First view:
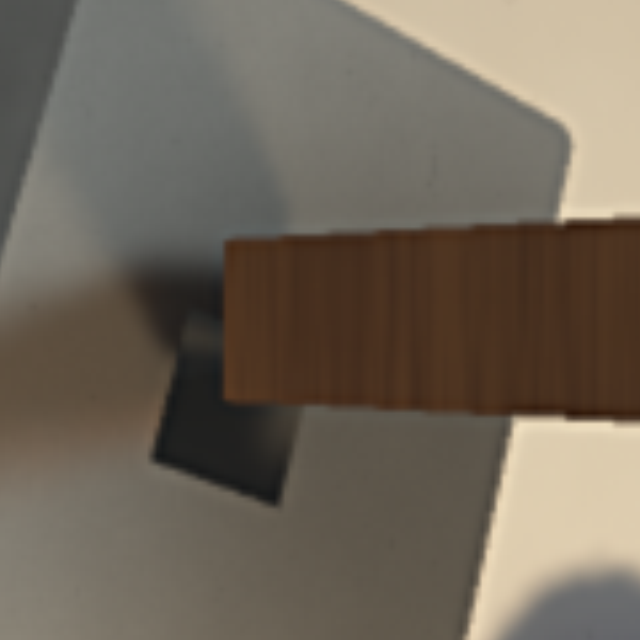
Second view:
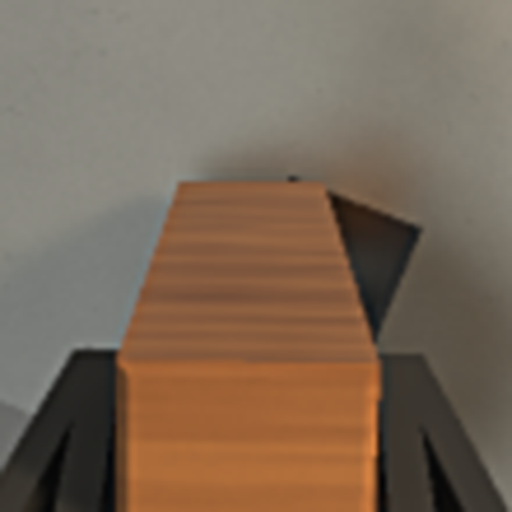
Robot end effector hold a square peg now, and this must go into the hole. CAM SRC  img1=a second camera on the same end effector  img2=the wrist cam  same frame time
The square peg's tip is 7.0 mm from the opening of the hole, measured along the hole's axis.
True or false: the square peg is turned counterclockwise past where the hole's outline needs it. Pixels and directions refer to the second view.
True
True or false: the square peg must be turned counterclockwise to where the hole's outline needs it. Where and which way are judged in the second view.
False
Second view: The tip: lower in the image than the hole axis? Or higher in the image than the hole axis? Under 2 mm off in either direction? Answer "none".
higher
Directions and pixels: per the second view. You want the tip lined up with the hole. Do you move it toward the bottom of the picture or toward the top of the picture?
down
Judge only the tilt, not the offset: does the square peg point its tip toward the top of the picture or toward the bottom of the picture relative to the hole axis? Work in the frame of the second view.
up
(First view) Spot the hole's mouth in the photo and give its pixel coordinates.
(235, 409)
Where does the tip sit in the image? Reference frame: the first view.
(286, 319)
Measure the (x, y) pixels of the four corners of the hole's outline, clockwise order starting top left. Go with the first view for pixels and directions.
(190, 307), (315, 360), (278, 508), (149, 461)
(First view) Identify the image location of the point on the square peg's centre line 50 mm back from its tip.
(591, 319)
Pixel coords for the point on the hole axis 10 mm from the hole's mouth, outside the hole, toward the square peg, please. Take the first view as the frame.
(287, 404)
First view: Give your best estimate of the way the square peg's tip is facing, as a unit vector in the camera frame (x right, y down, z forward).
[-0.64, 0.00, 0.77]
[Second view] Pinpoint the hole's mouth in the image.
(329, 268)
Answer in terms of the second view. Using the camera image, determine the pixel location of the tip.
(249, 252)
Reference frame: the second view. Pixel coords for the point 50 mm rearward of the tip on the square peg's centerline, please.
(247, 332)
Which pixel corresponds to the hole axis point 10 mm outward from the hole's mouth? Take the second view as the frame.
(325, 279)
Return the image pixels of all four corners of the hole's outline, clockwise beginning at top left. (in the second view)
(289, 175), (423, 228), (368, 359), (237, 307)
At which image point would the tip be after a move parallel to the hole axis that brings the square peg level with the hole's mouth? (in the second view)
(254, 245)
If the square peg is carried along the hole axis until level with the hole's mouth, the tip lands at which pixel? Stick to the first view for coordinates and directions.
(250, 325)
